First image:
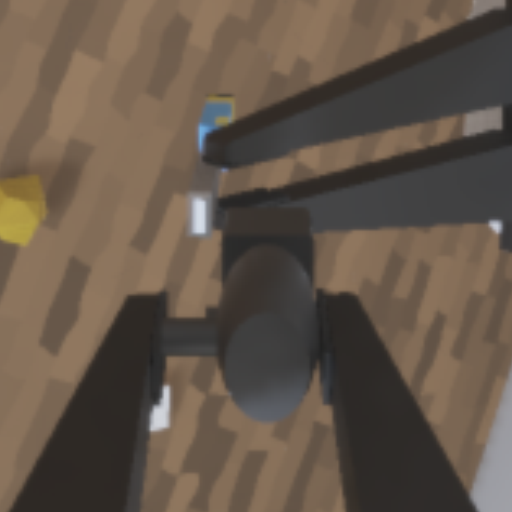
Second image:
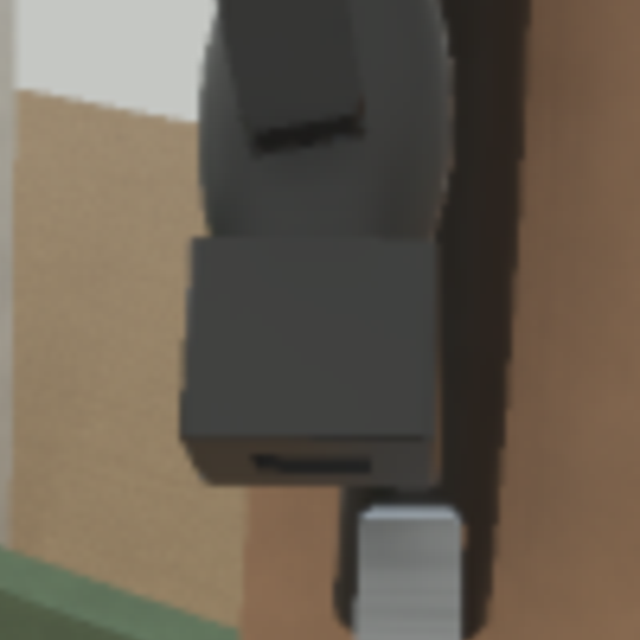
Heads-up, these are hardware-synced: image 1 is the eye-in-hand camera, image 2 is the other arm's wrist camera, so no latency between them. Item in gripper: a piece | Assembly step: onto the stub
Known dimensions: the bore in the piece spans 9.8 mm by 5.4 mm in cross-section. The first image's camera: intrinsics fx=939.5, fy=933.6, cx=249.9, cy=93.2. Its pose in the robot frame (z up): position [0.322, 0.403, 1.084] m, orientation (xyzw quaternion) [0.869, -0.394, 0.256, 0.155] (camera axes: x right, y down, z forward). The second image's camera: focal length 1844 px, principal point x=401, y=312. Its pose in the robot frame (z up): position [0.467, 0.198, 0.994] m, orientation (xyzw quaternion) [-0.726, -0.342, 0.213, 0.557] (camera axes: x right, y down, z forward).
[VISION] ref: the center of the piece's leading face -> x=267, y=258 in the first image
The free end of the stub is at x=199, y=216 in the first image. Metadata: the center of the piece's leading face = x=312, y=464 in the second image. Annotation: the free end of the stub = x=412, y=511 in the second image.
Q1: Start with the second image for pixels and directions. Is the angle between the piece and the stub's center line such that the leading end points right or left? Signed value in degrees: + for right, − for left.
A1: 1
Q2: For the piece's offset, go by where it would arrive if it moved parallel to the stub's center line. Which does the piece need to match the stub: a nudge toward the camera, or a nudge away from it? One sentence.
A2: It needs a nudge away from the camera.
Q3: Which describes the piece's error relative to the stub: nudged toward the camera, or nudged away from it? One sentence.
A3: It's nudged toward the camera.
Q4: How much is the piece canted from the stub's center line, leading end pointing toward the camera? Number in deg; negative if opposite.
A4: 1
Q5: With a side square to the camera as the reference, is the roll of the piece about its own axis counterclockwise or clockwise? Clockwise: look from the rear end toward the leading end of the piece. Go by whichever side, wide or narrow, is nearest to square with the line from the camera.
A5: Clockwise
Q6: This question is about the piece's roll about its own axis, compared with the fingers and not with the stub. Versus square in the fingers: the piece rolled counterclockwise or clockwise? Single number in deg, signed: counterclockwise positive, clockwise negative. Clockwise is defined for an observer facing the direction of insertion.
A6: 0
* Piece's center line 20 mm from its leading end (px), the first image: x=267, y=297
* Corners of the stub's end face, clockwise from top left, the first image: x=193, y=200, x=205, y=200, x=205, y=233, x=193, y=233
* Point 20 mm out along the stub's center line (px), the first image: x=193, y=249
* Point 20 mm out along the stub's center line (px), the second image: x=419, y=302
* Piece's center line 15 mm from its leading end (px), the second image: x=318, y=296
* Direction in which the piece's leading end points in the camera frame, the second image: [-0.02, 0.94, -0.33]
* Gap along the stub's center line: 1.0 mm
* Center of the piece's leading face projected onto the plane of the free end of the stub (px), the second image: x=312, y=475
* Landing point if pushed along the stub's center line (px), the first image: x=267, y=256
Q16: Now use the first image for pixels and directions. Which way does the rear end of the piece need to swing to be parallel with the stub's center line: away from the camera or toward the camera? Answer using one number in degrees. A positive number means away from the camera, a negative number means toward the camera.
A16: -1
